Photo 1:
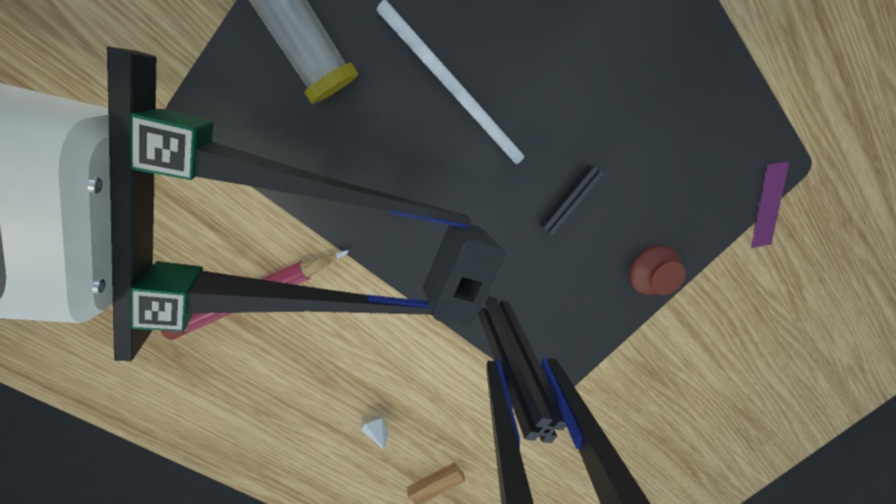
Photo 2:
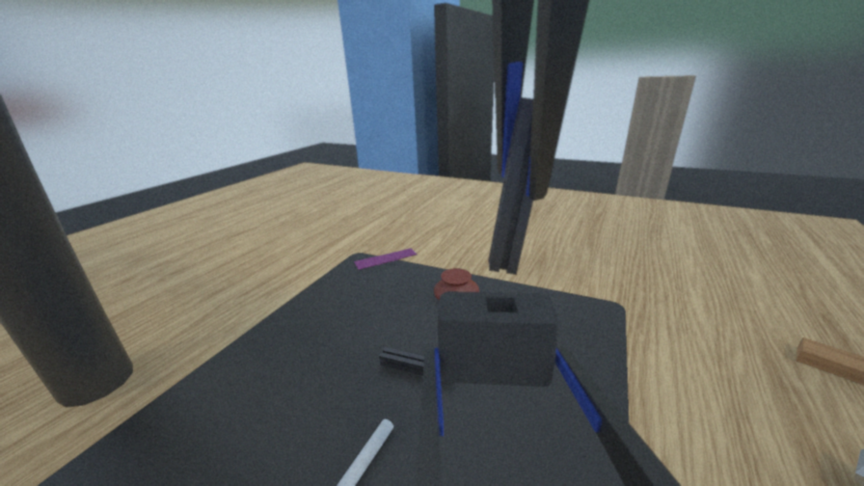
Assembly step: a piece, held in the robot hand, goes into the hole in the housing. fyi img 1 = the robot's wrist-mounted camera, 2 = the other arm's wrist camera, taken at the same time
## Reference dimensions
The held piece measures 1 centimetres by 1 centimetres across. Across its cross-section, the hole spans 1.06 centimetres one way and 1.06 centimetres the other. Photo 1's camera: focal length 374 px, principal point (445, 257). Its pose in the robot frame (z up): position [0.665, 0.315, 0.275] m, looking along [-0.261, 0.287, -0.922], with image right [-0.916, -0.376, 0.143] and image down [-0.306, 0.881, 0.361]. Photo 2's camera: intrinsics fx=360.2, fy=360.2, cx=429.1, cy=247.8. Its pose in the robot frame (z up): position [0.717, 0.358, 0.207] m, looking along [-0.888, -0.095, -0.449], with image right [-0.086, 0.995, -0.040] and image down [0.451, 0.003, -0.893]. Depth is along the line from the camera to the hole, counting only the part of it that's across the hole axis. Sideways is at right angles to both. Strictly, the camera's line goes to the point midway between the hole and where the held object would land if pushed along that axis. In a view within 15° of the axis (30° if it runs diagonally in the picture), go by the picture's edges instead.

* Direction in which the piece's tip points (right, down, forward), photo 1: [-0.16, -0.51, 0.85]
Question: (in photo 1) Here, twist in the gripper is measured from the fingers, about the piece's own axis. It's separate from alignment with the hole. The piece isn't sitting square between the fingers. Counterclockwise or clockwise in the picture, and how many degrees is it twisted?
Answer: Clockwise, 27°
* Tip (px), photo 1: (493, 307)
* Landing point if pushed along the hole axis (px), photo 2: (500, 292)
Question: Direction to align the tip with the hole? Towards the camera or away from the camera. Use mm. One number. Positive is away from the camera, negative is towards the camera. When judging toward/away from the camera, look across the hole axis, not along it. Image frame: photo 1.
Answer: -7.5
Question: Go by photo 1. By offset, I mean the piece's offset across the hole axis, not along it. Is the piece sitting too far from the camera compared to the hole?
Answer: Yes
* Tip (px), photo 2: (501, 267)
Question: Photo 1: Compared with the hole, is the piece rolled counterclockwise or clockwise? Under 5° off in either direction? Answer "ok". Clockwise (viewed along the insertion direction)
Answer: ok
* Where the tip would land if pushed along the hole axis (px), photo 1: (485, 295)
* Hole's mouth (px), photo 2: (501, 304)
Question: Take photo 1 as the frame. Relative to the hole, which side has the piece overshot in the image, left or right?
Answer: Right
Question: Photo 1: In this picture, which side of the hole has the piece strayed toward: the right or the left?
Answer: It has strayed toward the right.
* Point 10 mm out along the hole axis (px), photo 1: (474, 301)
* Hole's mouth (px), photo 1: (467, 289)
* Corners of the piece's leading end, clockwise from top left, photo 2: (488, 259), (513, 263), (516, 275), (488, 270)
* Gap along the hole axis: 10.8 mm
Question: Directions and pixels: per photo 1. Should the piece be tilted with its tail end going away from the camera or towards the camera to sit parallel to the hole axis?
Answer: Towards
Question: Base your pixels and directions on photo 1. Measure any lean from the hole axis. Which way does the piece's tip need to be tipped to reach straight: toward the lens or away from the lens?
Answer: Away from the lens, by 4°.
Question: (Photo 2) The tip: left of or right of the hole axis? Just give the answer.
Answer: Left
